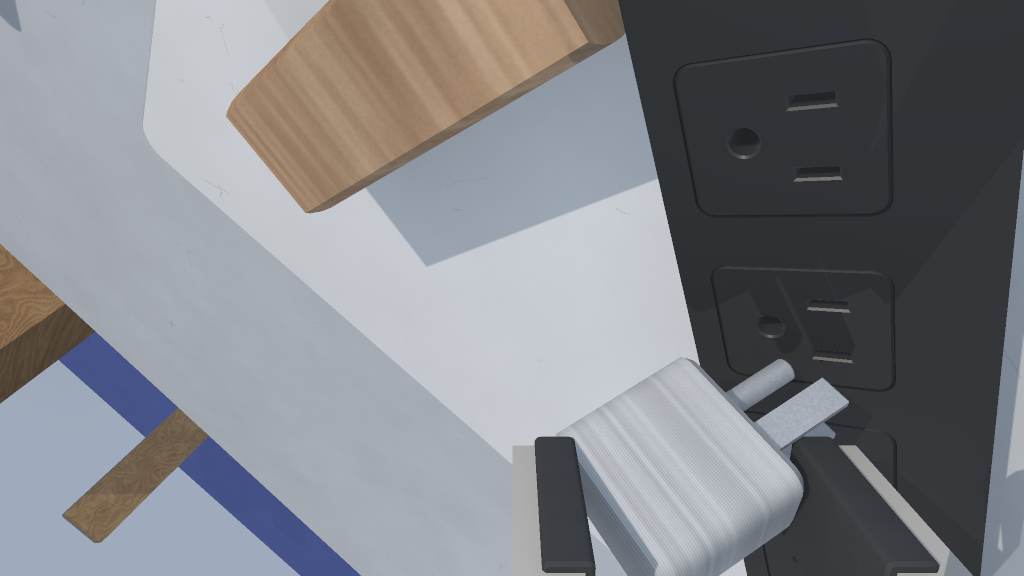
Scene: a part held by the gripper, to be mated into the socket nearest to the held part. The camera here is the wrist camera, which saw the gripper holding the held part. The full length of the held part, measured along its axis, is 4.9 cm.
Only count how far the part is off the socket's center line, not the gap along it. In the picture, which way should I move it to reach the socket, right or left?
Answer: left

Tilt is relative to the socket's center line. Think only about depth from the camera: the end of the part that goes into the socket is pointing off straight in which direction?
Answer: Toward the camera

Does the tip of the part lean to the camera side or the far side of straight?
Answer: It leans to the camera side, by 11°.

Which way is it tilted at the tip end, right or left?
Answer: right

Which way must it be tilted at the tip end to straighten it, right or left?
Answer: left

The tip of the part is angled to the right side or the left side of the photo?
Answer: It is angled to the right side.

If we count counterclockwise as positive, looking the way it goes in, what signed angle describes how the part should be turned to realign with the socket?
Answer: 18°

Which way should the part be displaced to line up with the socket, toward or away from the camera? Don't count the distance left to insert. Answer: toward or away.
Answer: toward
